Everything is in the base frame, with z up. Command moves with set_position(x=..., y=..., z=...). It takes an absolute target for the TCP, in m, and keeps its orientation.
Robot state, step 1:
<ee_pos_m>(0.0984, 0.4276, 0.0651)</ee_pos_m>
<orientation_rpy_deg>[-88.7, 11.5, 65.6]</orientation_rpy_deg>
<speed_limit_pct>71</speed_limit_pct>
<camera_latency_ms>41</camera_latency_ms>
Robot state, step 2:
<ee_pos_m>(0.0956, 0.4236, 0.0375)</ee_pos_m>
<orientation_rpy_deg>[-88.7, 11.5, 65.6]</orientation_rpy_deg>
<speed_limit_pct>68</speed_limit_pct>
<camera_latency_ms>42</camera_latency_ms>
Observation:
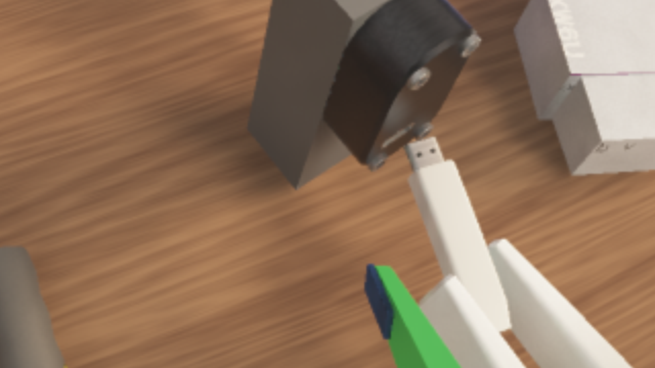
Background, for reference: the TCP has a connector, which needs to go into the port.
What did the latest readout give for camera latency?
42 ms
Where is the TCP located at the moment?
(0.0956, 0.4236, 0.0375)
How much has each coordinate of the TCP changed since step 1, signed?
(-0.0028, -0.0040, -0.0276)
